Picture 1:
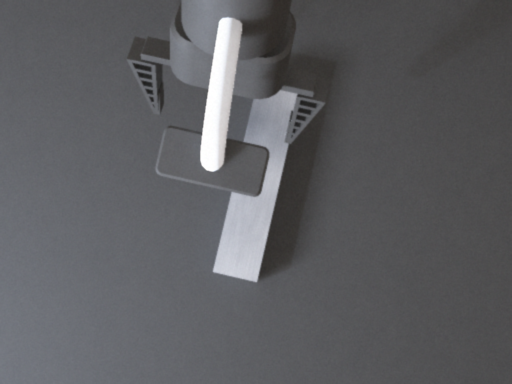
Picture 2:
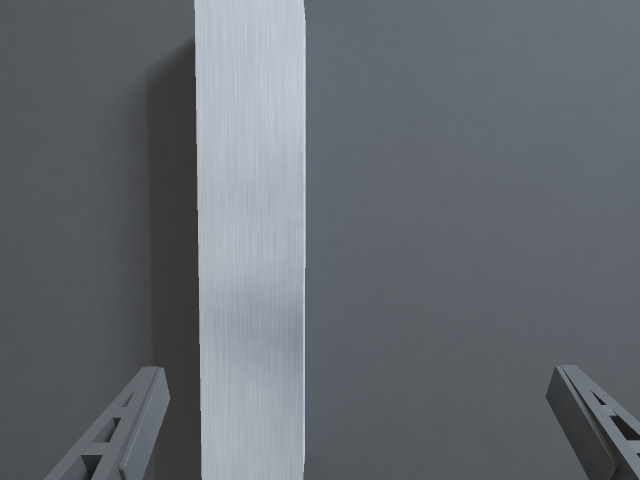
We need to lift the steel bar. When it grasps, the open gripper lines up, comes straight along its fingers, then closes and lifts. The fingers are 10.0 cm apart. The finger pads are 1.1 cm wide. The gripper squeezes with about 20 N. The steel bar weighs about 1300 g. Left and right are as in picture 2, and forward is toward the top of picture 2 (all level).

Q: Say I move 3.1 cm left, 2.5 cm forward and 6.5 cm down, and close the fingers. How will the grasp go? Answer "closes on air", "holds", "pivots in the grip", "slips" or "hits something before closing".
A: holds

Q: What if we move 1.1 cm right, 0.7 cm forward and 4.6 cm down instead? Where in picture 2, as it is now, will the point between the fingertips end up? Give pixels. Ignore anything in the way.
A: (377, 315)

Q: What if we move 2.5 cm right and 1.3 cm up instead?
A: (468, 402)

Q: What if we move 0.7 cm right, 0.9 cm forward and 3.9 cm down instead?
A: (370, 315)

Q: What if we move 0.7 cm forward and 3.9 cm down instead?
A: (349, 320)
